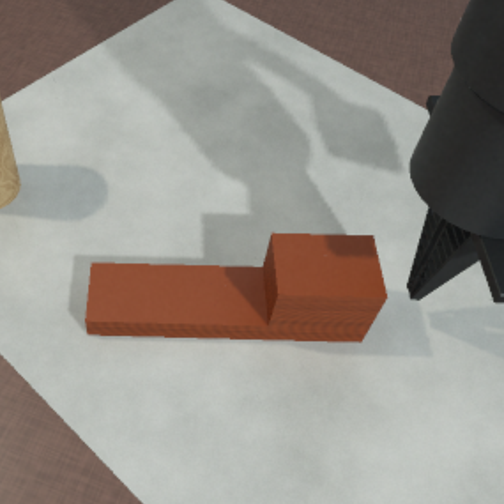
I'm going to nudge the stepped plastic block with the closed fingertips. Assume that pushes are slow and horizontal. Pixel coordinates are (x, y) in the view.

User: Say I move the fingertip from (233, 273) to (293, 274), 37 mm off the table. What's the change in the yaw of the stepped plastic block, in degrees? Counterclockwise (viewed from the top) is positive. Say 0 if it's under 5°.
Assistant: 0
